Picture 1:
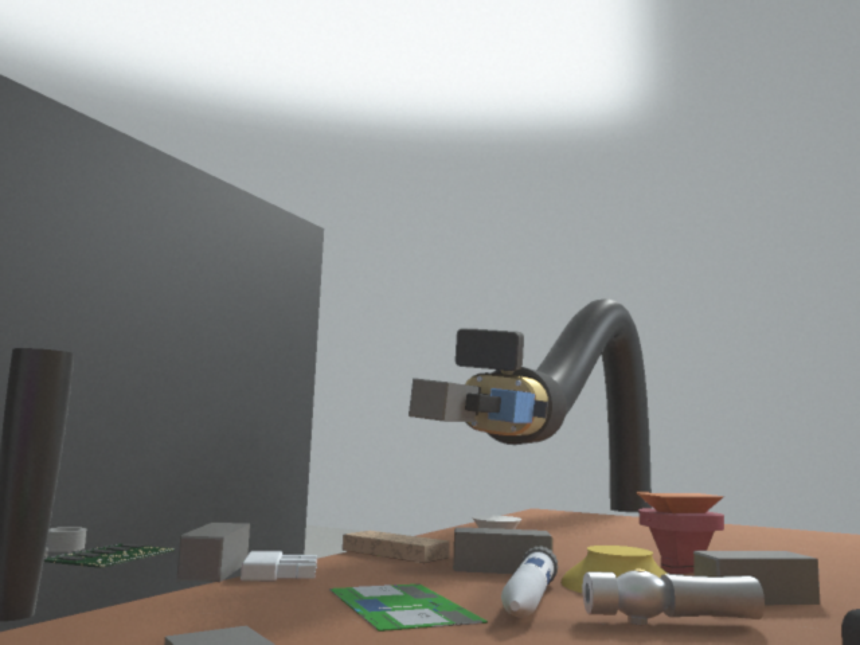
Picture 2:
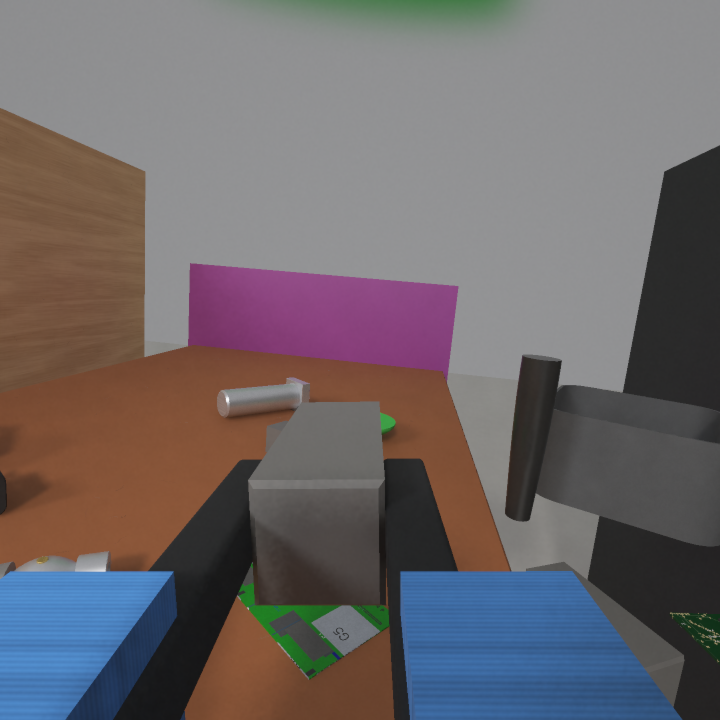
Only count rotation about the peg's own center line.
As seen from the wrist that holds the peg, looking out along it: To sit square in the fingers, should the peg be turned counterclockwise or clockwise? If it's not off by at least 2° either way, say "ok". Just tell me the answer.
ok
